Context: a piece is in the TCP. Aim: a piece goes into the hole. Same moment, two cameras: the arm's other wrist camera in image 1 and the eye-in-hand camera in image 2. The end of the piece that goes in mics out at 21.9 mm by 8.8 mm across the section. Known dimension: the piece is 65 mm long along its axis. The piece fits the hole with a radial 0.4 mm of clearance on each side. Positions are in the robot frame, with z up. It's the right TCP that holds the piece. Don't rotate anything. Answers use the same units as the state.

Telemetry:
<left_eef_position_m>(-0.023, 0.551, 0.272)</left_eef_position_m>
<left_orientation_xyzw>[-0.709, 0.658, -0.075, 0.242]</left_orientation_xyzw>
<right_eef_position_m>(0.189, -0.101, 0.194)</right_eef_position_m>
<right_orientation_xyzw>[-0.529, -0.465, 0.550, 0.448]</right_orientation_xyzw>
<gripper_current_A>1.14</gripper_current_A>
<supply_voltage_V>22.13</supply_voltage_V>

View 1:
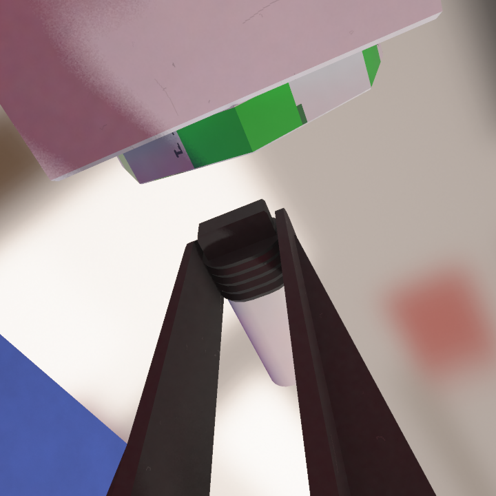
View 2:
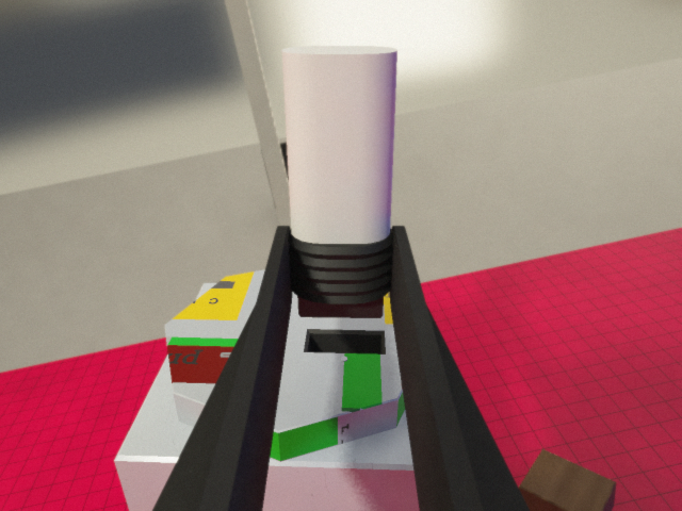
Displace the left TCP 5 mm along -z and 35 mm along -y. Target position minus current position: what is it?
(0.000, -0.035, -0.005)
